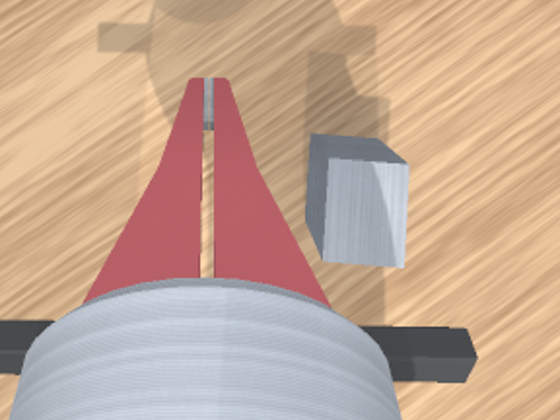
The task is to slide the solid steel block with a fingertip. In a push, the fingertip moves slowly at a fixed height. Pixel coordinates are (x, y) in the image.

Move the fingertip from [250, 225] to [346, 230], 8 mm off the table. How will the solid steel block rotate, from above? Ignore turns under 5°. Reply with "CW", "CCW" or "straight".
CCW
